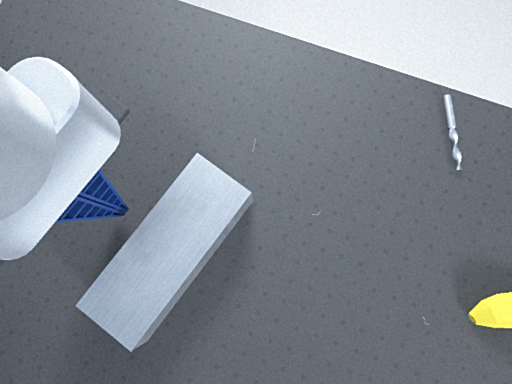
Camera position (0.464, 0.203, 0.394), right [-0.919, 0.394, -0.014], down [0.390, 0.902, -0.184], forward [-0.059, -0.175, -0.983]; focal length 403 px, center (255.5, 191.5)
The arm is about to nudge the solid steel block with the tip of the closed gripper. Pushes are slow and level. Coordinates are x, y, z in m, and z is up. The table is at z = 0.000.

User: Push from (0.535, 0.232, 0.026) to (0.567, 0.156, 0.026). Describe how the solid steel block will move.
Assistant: It slides, and turns clockwise by about 30° (seen from above).
